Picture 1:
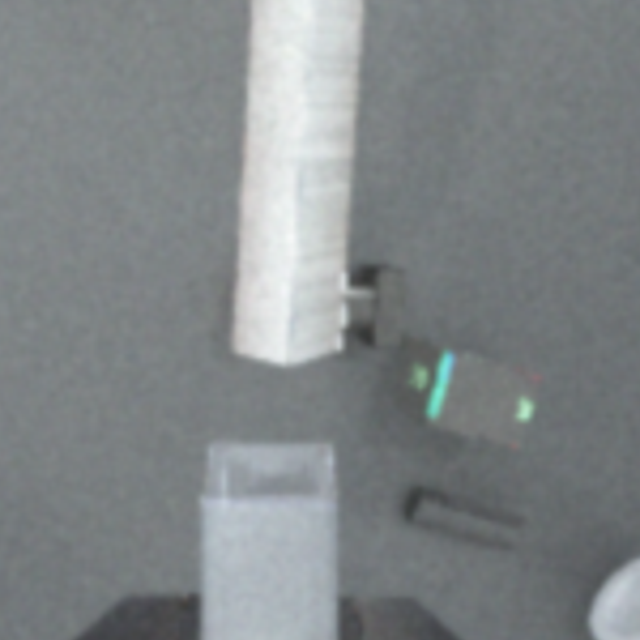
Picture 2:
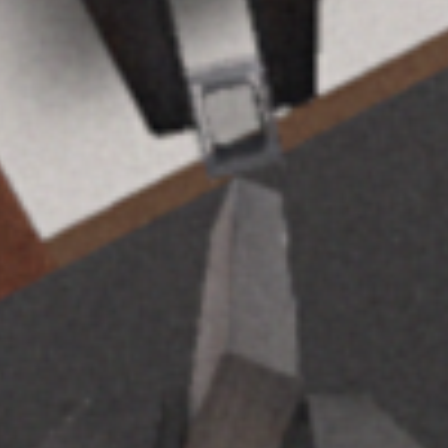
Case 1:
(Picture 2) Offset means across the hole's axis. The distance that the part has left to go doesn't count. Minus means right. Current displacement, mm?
-1 mm

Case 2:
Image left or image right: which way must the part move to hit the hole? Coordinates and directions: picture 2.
Image left

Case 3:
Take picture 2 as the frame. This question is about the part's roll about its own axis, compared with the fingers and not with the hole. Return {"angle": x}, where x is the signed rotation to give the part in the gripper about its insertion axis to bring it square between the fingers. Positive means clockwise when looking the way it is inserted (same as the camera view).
{"angle": -20}

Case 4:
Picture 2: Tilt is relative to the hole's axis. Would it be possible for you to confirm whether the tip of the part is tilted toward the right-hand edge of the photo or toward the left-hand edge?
It is tilted toward the right-hand edge.

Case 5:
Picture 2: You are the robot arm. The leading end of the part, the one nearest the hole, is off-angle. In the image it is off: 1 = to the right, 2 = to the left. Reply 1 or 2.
1

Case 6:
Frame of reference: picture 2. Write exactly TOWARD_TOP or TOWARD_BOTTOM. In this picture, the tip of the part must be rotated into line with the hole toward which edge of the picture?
TOWARD_BOTTOM

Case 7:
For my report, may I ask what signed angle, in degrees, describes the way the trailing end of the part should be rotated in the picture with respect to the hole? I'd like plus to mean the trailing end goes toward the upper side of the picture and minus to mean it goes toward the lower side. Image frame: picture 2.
+3°

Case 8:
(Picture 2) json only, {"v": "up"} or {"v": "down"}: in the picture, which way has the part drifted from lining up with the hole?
{"v": "down"}

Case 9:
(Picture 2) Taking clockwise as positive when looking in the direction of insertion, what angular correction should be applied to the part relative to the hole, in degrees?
-34°

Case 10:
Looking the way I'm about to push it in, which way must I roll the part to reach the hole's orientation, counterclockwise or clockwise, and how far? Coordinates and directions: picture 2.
Counterclockwise, 34°.
